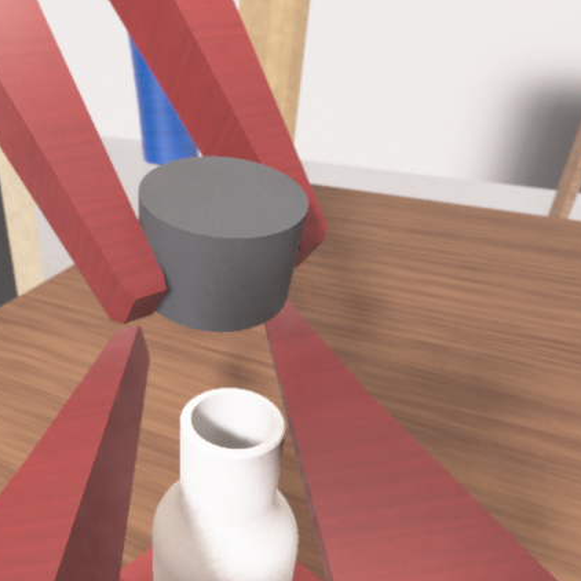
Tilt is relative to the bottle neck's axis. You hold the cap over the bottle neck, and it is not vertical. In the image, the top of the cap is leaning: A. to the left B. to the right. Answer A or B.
B

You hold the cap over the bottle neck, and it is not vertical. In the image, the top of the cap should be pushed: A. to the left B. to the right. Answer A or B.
A

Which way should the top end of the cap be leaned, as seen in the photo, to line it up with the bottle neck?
Left

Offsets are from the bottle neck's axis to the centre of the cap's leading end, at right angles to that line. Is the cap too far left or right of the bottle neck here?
left

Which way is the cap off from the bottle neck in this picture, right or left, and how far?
Left, 5.4 mm

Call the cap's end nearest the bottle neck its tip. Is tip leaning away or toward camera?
away

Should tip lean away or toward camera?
toward

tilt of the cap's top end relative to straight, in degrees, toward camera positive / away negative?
+11°
